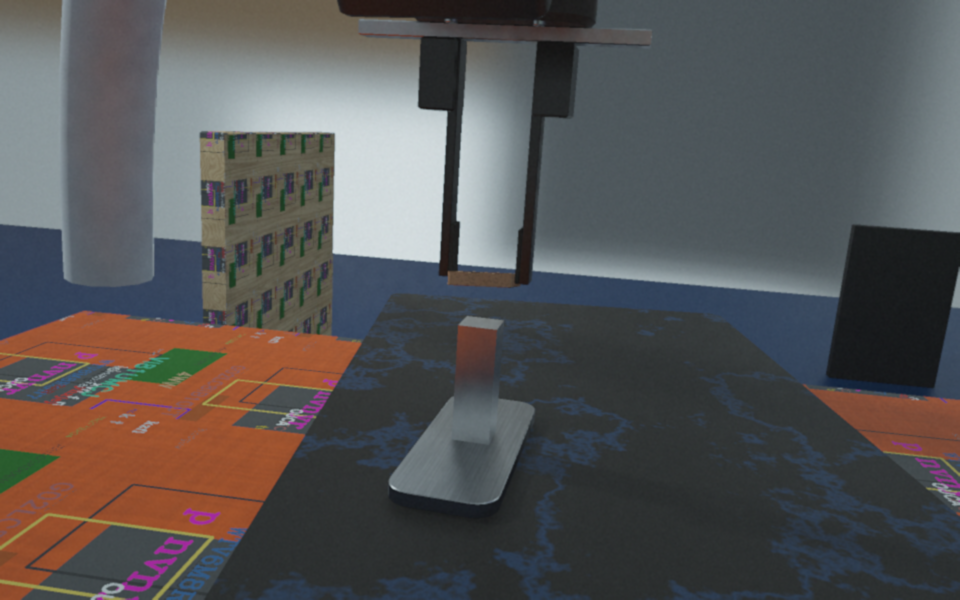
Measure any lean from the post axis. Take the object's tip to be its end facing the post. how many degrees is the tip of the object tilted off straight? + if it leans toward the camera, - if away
+10°
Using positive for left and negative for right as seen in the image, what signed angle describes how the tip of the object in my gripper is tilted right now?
-2°
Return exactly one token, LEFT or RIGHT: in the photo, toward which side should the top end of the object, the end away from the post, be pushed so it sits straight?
RIGHT
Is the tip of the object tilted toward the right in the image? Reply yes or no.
yes
